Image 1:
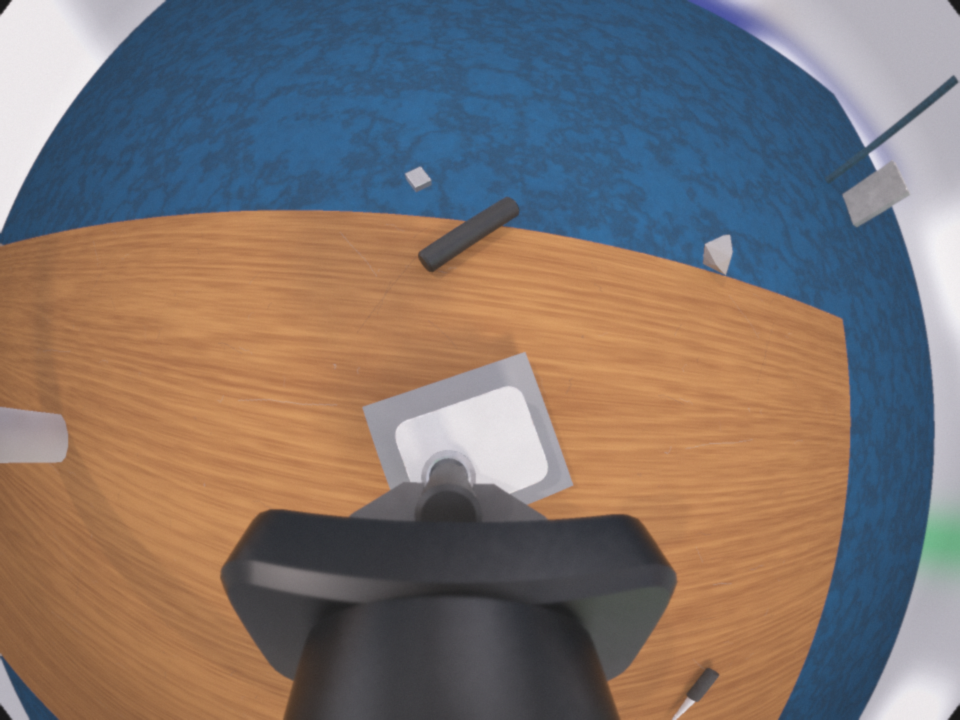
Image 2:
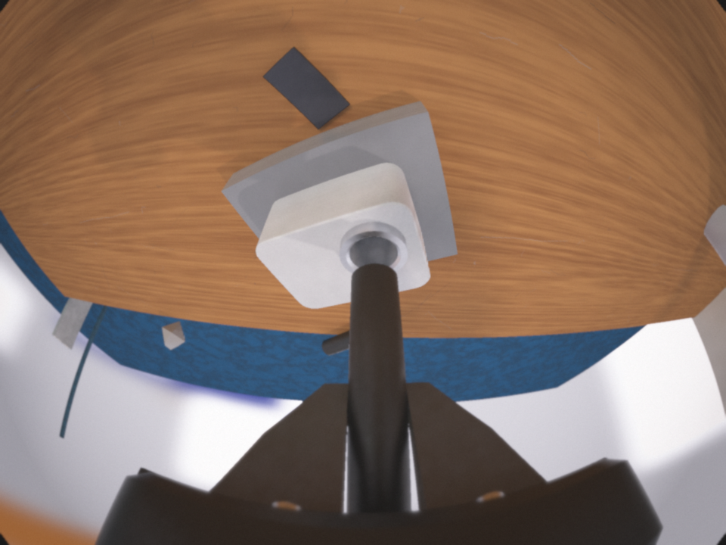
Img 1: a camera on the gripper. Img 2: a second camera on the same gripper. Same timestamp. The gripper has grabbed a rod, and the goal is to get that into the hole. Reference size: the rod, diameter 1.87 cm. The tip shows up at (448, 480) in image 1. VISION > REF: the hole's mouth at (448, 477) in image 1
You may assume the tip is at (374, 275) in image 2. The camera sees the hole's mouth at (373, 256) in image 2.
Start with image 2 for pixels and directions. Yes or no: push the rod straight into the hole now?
Yes. It's lined up and straight, so push it straight in.
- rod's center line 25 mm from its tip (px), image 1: (448, 487)
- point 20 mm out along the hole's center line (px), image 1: (448, 483)
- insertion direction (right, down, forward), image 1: [-0.09, 0.18, 0.98]
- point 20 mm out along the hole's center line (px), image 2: (374, 294)
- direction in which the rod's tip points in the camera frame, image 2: [0.00, -0.78, 0.62]
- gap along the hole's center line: 10 mm
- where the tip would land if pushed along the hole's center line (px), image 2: (373, 256)
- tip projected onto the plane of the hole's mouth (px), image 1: (448, 478)
